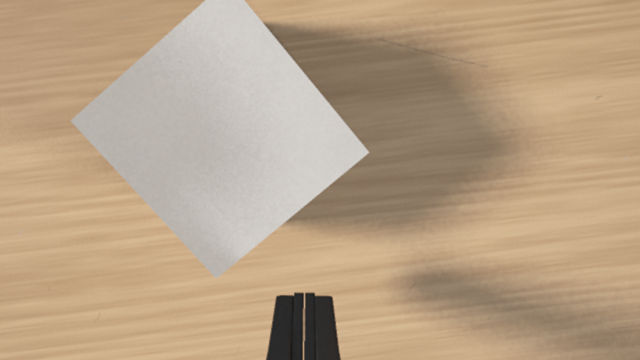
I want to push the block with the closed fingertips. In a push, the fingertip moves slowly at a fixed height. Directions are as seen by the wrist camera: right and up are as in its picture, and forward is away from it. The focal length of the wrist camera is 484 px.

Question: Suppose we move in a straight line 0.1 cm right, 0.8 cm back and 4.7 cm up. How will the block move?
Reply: It slides, and turns counterclockwise by about 40° (seen from above).

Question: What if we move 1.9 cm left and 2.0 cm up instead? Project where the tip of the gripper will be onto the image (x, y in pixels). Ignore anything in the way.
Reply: (210, 215)
